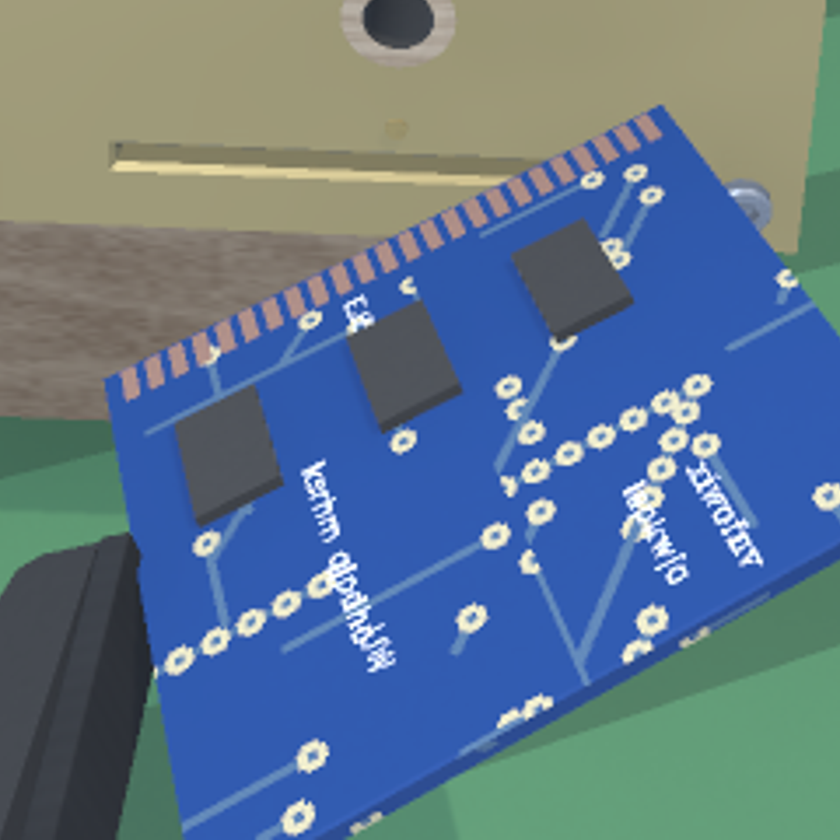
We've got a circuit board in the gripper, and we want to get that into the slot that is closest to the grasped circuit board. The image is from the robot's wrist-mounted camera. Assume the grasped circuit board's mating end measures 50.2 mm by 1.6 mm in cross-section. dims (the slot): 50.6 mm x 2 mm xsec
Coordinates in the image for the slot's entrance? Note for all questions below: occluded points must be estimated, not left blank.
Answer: [395, 167]
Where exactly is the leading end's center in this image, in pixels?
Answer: [394, 243]
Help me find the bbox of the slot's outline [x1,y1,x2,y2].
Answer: [116, 147, 675, 188]
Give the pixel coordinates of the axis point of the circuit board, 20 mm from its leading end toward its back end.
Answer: [464, 400]
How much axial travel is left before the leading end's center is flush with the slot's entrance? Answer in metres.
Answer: 0.0133 m
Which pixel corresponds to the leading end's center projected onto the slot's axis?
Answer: [383, 273]
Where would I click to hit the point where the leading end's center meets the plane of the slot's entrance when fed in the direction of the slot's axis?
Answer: [406, 139]
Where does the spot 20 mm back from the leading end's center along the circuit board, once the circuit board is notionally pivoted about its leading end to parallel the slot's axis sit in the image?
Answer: [373, 435]
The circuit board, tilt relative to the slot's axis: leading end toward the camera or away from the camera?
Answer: Away
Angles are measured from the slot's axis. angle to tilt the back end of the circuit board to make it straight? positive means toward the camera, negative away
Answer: -8.8°
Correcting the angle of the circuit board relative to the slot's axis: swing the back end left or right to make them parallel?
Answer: Left
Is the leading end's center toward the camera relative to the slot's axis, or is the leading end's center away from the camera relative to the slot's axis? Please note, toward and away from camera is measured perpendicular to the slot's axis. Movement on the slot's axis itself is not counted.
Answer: Toward
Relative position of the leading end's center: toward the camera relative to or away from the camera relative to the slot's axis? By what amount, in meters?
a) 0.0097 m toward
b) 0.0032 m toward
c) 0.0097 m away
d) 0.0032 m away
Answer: b
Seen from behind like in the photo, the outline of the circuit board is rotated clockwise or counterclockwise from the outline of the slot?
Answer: counterclockwise
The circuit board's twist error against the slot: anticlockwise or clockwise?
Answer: The twist error is anticlockwise.
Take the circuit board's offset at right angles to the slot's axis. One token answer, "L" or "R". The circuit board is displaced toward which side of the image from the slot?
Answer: R
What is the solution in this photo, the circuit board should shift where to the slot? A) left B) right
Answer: A
